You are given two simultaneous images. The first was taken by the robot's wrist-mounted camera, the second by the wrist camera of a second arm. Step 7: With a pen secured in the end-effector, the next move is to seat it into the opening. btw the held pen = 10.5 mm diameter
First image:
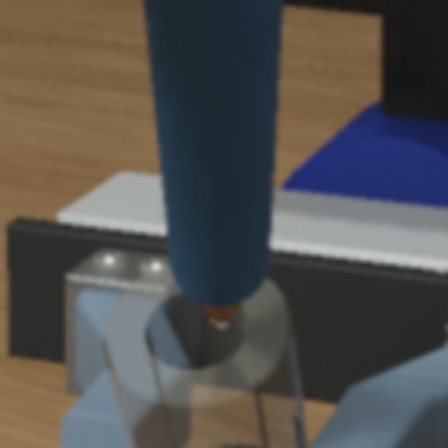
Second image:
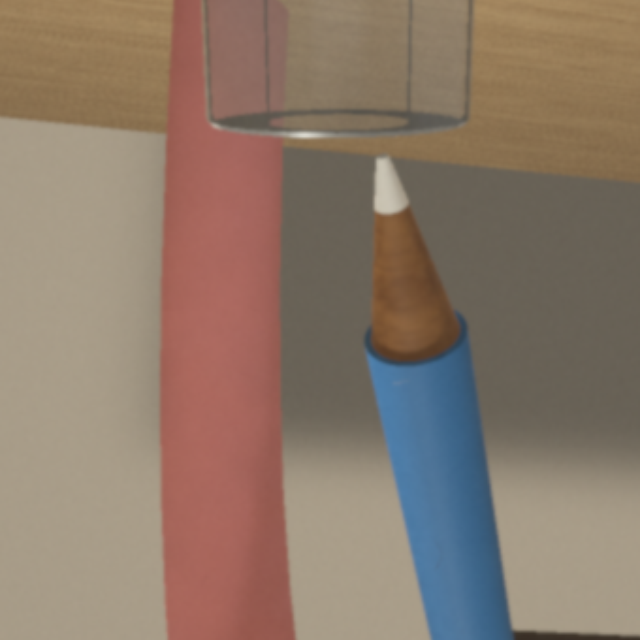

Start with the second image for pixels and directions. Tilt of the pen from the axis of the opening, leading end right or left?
left
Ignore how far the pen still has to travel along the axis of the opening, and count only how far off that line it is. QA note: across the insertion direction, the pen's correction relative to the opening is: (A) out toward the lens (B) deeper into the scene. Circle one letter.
A
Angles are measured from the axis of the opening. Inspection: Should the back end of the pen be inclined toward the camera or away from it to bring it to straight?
The back end should be inclined 18.0° toward the camera.
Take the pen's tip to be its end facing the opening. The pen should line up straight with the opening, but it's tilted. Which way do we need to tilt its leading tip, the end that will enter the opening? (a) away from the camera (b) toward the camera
a
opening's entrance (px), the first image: (196, 328)
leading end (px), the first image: (221, 324)
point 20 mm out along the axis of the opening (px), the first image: (172, 212)
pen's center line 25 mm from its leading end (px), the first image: (219, 240)
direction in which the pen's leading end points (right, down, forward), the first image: [0.03, 0.26, 0.97]
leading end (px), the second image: (382, 156)
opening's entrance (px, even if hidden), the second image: (338, 121)
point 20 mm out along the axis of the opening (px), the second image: (339, 340)
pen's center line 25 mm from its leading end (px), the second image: (422, 373)
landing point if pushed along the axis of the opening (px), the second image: (382, 119)
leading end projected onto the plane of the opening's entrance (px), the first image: (224, 342)
